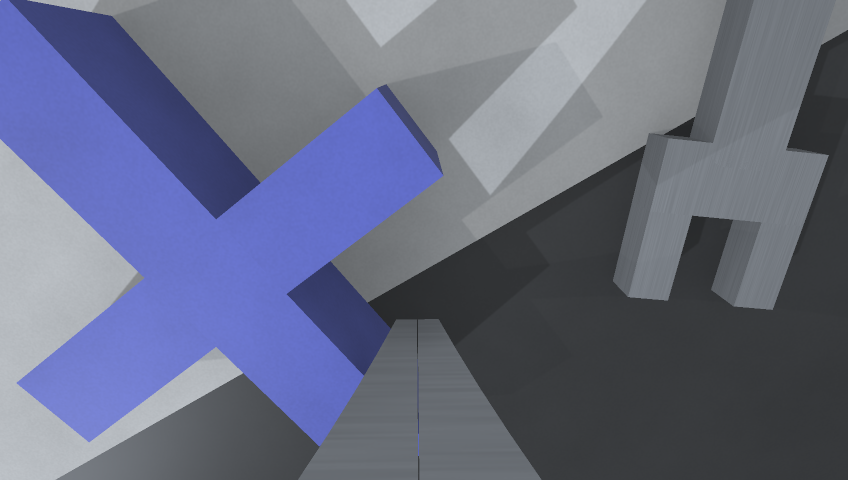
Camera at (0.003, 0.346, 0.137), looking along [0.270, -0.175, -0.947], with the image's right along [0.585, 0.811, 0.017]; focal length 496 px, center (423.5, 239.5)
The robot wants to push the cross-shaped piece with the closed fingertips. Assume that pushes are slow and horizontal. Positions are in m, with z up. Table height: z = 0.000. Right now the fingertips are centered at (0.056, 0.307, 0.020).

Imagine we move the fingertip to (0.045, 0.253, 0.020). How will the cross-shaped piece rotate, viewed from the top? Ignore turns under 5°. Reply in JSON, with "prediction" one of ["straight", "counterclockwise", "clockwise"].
{"prediction": "clockwise"}

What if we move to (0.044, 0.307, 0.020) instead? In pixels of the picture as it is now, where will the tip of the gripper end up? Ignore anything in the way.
(389, 296)

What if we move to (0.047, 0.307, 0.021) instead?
(396, 307)

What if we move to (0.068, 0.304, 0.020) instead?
(433, 367)

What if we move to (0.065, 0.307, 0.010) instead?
(433, 333)
